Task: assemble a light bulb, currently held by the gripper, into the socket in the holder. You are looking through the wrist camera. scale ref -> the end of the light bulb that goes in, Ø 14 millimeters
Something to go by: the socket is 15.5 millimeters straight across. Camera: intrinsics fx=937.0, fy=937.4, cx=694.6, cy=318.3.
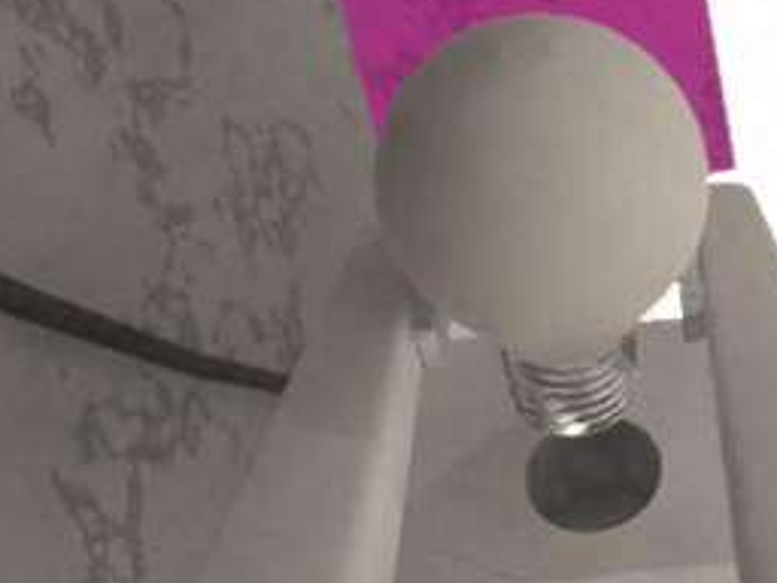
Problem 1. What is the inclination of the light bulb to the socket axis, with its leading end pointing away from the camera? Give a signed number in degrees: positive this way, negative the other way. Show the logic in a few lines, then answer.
If it were straight, the light bulb would be seen about 40° from end-on
It's seen about 34° from end-on
Its tail end leans 40 - 34 = 6° towards the camera, so its leading end points away from the camera
Final answer: 6
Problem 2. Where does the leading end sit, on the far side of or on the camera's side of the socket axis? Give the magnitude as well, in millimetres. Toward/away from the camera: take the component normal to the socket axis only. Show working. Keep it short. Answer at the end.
Leading end at [575, 386], socket at [593, 471]
Gap along the axis ≈ 8.0 mm
Pushed straight in, it lands at [584, 429]
Its miss has a component of 42.9 px away from the camera
Scale that way ≈ 7.14 px/mm
Offset = 42.9 / 7.14 = 6.0 mm
Final answer: far side, 6.0 mm
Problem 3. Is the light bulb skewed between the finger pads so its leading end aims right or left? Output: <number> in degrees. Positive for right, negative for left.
-3
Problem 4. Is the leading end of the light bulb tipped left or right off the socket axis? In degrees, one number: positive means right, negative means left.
-2
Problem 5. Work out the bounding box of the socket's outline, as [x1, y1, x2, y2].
[524, 415, 662, 532]
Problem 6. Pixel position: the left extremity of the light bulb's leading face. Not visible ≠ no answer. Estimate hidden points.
[514, 398]
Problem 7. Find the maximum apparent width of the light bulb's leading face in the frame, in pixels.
123 px
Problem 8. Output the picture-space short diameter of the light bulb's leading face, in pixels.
101 px
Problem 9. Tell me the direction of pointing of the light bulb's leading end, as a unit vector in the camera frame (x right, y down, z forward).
[-0.02, 0.61, 0.79]
